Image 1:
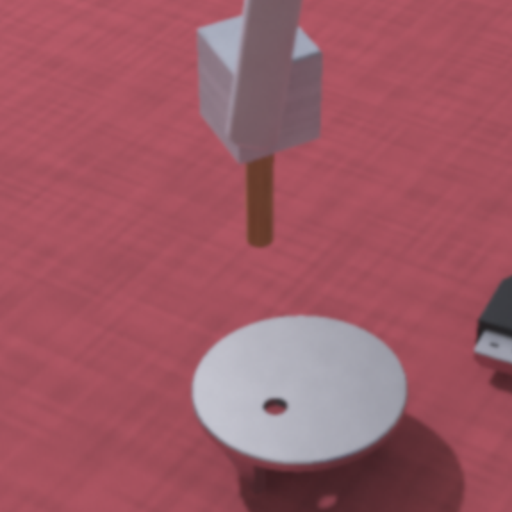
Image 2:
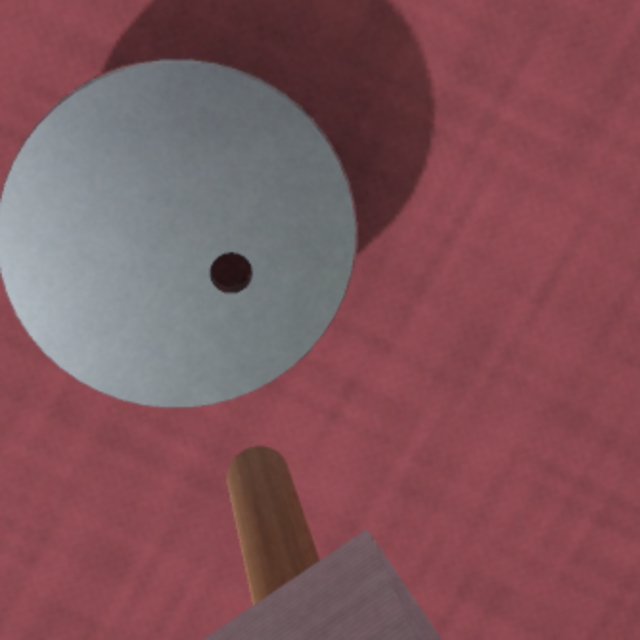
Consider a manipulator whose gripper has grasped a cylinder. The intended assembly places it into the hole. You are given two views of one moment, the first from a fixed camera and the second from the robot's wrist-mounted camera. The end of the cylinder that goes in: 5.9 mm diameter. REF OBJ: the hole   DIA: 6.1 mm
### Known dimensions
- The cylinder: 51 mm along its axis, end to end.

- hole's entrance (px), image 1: (275, 406)
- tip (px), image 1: (259, 238)
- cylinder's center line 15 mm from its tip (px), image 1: (259, 184)
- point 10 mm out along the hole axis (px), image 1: (274, 375)
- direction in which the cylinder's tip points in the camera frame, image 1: [0.01, 0.68, 0.73]
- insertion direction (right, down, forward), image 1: [0.04, 0.74, 0.67]
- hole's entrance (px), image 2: (231, 273)
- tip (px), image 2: (258, 476)
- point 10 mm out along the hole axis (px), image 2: (233, 298)
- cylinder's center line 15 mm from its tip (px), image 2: (284, 571)
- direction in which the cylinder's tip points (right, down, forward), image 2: [-0.12, -0.10, 0.99]
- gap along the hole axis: 50.3 mm
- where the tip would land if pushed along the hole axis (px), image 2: (239, 285)
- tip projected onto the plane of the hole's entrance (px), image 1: (267, 409)
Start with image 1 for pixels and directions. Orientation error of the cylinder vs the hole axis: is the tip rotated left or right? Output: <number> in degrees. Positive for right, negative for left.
-2
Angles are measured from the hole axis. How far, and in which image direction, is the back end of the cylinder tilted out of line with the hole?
2° to the right
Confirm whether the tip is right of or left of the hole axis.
left
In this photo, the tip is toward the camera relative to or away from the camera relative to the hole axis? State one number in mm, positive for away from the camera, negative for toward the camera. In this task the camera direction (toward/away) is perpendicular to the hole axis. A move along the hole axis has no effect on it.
-1.0
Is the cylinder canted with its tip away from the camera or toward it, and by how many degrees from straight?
Tip away from the camera, 5°
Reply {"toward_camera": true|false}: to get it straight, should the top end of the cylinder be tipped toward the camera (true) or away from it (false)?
{"toward_camera": false}
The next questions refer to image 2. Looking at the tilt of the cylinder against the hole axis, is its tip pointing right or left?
left
